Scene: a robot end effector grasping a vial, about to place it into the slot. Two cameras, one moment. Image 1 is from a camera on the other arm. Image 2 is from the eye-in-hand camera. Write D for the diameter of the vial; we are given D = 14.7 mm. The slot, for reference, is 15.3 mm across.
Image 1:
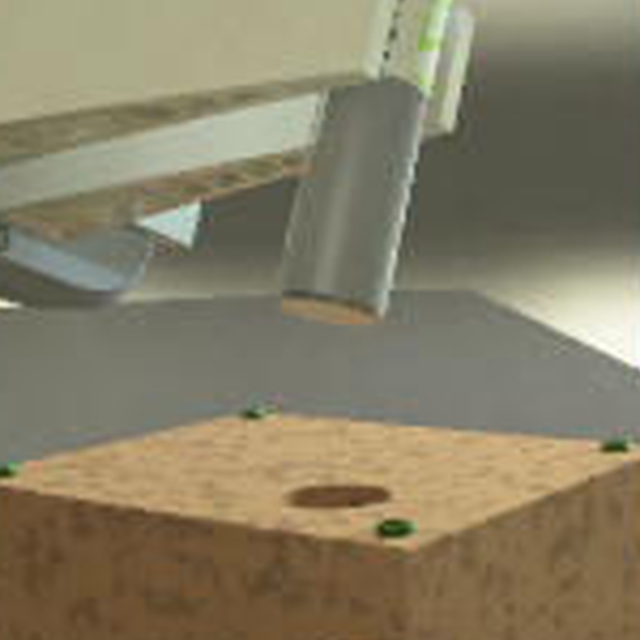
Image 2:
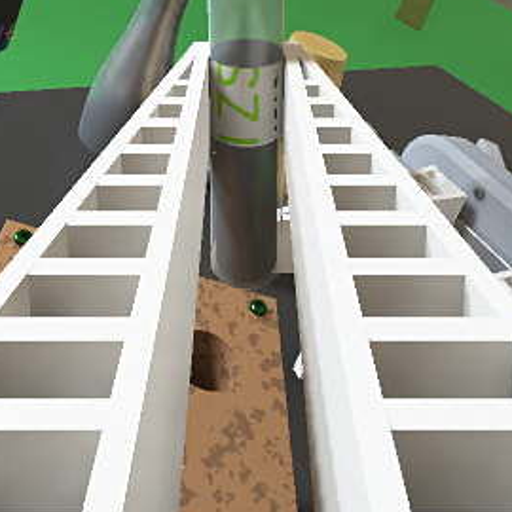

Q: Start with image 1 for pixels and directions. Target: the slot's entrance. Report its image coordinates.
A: (336, 496)

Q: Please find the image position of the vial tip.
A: (327, 313)

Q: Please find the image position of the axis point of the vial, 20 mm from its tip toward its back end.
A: (357, 170)

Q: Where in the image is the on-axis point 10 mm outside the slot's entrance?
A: (333, 423)

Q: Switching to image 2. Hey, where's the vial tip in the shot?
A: (246, 266)

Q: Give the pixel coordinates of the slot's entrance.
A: (205, 359)

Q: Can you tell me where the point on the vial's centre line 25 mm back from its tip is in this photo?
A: (246, 158)

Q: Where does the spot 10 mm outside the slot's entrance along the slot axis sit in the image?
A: (221, 322)

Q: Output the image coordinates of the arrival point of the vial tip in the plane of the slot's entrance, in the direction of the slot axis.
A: (206, 360)

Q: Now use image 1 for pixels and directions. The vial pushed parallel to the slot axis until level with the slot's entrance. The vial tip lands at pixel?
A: (334, 496)

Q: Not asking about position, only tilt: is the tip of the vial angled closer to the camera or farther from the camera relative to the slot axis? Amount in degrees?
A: 16 degrees closer

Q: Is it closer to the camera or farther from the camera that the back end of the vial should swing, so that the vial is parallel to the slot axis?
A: Closer

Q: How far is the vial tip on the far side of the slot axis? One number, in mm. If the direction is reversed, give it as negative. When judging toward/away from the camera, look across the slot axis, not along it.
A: 0

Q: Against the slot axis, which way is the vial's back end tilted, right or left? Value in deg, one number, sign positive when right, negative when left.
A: 13

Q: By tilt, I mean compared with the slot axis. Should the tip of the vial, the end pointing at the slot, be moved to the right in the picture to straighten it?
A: Yes
